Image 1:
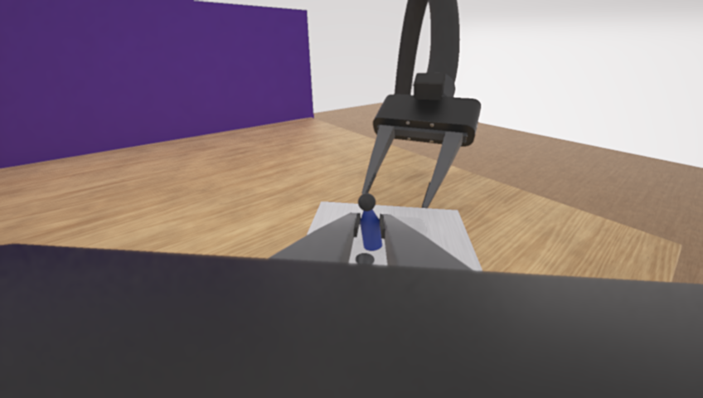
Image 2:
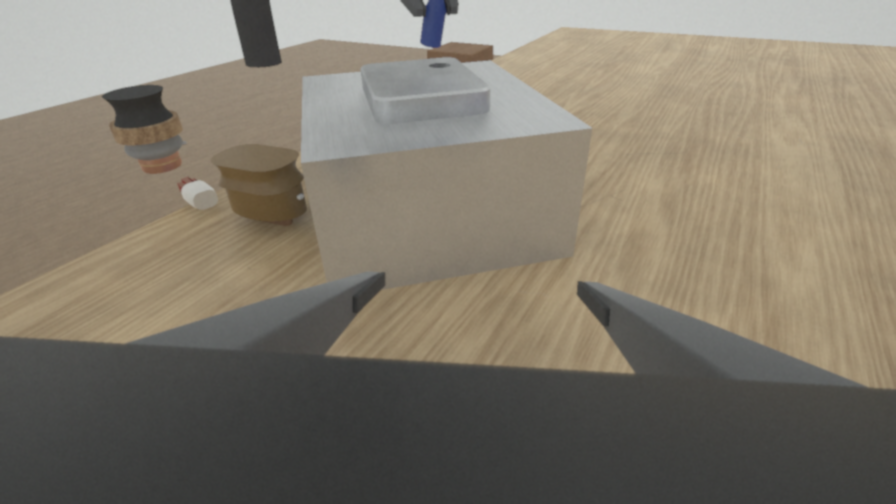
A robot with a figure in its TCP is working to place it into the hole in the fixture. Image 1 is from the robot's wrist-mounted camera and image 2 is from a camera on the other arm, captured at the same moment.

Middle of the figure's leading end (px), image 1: (373, 246)
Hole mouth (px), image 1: (364, 259)
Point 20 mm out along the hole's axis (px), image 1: (365, 235)
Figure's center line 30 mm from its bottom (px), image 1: (367, 203)
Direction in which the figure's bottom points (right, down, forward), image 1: [0.15, 0.92, 0.35]
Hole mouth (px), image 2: (439, 65)
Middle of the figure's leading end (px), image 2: (430, 44)
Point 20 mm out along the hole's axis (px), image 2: (438, 28)
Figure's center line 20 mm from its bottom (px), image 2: (435, 6)
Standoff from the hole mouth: 12 mm
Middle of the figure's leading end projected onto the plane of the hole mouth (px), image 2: (431, 66)
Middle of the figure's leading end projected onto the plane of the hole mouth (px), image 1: (372, 260)
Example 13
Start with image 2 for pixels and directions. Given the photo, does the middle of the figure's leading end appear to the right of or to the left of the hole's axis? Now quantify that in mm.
Left, 5 mm
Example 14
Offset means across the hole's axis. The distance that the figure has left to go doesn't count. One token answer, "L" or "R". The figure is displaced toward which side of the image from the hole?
L
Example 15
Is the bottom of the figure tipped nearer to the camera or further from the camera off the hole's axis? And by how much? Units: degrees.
Further, 5°
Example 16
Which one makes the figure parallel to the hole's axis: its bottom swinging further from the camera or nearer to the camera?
Nearer
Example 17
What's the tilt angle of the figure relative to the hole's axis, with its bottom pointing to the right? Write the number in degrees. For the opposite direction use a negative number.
-11
